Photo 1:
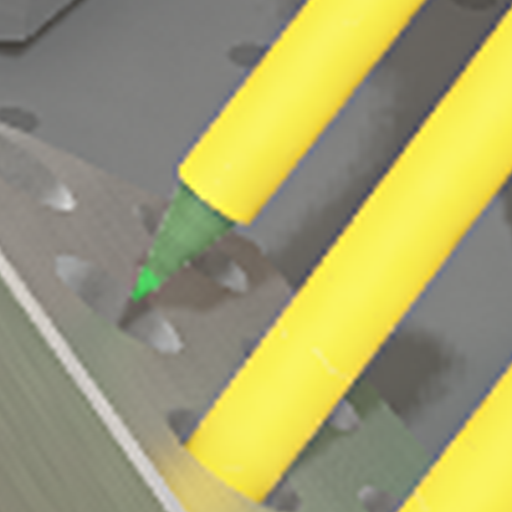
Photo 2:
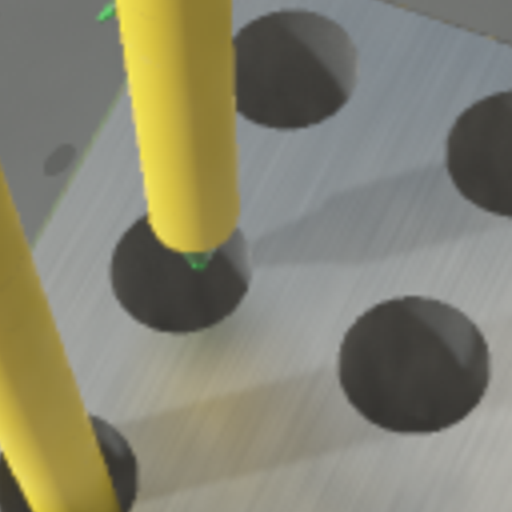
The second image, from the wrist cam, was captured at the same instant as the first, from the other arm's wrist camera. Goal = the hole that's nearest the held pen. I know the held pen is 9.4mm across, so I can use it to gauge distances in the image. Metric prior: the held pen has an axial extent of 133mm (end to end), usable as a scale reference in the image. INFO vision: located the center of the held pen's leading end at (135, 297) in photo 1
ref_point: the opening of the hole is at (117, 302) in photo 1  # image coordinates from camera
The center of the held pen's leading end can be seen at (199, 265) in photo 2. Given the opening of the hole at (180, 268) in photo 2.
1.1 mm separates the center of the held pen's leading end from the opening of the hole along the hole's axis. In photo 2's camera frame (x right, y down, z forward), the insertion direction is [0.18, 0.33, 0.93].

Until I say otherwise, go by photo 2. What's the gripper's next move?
It's lined up and straight, so guide it straight in.

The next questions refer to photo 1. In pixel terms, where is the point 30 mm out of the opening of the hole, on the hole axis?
(285, 74)

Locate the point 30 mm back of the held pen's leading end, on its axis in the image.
(309, 74)

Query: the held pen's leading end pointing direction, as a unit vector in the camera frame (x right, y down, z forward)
[-0.59, 0.78, 0.21]

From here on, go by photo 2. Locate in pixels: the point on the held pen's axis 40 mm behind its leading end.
(182, 85)

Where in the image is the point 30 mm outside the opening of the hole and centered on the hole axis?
(159, 136)

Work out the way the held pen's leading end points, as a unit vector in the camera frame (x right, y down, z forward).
[0.16, 0.31, 0.94]

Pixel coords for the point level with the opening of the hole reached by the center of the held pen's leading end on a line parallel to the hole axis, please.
(200, 270)

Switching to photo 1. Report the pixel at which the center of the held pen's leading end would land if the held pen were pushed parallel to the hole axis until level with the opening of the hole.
(129, 305)

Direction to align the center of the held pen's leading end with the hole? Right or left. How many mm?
Left, 1 mm

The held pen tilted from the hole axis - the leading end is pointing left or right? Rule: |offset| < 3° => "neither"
neither

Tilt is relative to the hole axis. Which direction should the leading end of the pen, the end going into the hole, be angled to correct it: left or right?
right
